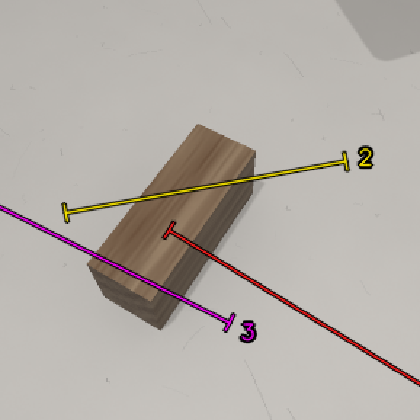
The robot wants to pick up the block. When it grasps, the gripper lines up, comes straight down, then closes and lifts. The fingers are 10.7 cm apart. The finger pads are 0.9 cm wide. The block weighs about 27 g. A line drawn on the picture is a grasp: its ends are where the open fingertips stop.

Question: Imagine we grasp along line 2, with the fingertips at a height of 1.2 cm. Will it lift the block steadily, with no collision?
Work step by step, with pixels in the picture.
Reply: Open fingertips: [65, 212] and [345, 161]
Way in: clear.
The fingers overlap it by 1.6 cm from their tips.
Width at the pads: 3.7 cm
Once gripped, the pads press on it about 10° from head-on.
Weight: about 27 g
Center of mass: [179, 224], 2.0 cm horizontally from the middle of where it's gripped
The pads can hold that.
Answer: Yes
